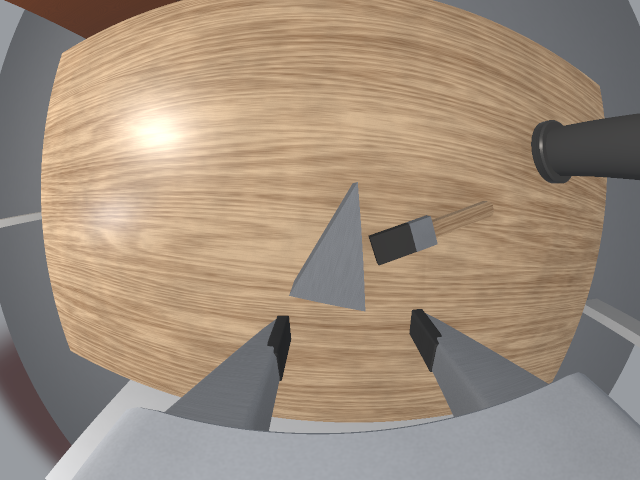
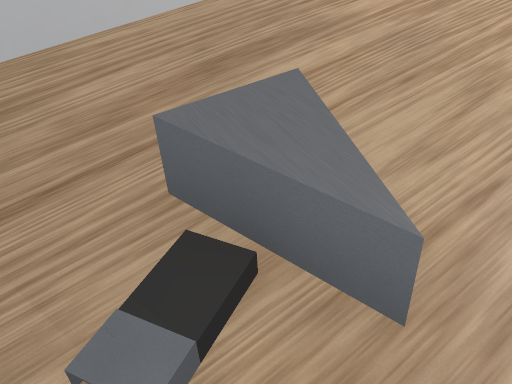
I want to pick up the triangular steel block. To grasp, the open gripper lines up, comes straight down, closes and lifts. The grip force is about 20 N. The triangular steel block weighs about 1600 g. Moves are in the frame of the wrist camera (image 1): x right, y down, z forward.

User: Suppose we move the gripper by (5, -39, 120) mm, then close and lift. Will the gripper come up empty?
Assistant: Yes

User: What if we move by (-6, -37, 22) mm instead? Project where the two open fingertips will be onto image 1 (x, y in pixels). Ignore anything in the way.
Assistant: (282, 248) and (388, 245)

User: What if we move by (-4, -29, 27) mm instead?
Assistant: (287, 262) and (389, 258)
